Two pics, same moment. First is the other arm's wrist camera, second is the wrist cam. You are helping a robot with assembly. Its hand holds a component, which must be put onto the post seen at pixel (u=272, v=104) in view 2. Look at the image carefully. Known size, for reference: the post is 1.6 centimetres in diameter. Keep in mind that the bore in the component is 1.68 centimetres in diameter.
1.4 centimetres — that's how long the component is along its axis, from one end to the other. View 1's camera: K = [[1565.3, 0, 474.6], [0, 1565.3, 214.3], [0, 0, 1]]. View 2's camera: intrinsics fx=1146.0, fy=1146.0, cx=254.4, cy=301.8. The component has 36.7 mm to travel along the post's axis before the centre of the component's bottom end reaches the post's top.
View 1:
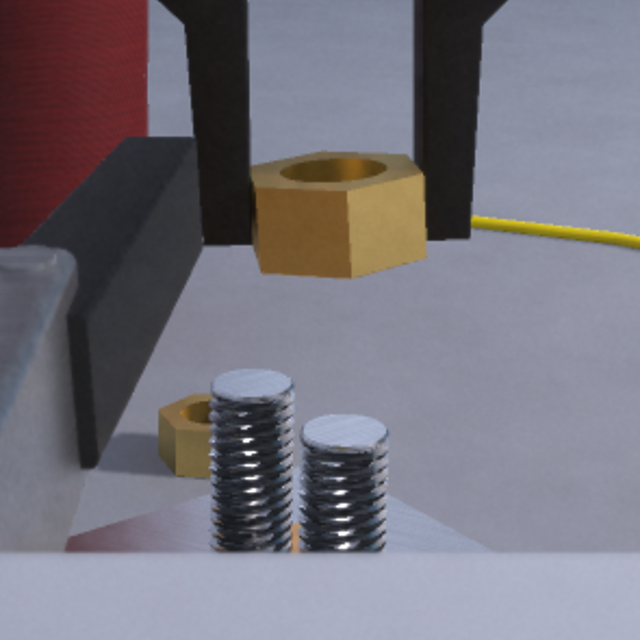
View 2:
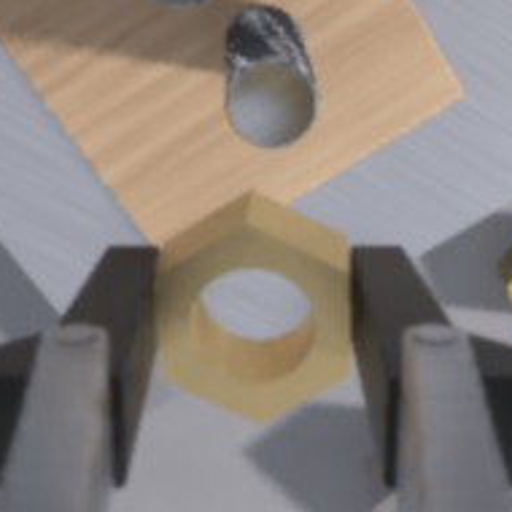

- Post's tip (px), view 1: (344, 429)
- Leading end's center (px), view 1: (338, 254)
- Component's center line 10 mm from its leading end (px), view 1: (335, 192)
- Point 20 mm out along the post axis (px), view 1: (347, 320)
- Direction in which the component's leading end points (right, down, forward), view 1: [0.03, 0.97, 0.25]
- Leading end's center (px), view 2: (257, 286)
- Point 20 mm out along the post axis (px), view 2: (277, 141)
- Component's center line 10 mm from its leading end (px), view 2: (254, 316)
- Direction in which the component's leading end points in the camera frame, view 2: [0.05, -0.41, 0.91]
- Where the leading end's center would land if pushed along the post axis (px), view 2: (252, 197)
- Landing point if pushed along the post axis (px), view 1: (333, 469)
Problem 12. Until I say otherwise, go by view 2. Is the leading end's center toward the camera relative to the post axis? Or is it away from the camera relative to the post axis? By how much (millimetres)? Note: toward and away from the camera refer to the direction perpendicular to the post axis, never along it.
15.9 mm away
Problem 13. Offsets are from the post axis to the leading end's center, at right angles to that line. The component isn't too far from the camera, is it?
Yes, it is.
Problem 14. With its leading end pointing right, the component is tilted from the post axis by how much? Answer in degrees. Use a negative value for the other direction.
4
